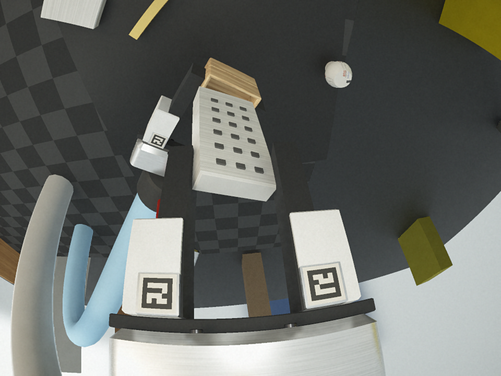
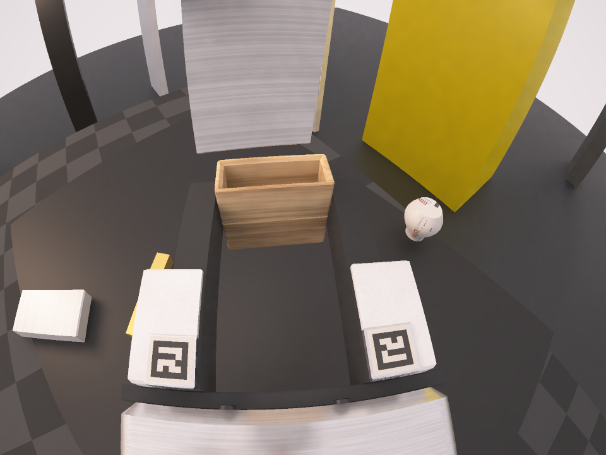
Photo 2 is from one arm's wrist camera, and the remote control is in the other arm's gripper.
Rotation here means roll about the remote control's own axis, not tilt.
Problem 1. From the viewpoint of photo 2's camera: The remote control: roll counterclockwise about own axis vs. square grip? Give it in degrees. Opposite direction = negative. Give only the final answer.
-25
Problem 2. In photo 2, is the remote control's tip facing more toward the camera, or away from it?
away
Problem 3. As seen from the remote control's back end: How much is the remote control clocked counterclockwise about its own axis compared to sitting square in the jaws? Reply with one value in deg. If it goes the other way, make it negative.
-25
